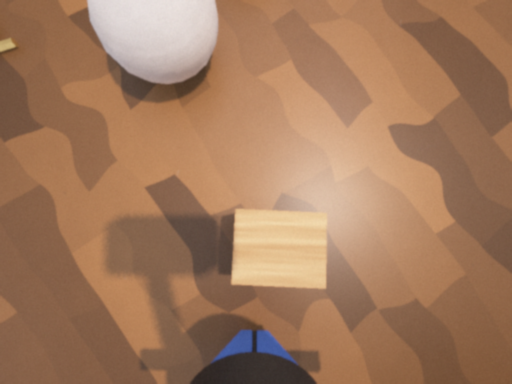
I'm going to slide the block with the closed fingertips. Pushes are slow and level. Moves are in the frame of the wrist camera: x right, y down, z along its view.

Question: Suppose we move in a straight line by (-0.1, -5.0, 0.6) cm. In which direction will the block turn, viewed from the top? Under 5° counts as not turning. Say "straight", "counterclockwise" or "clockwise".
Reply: clockwise

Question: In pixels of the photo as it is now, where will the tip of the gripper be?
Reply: (252, 257)

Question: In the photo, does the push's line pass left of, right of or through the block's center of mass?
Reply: Left of it
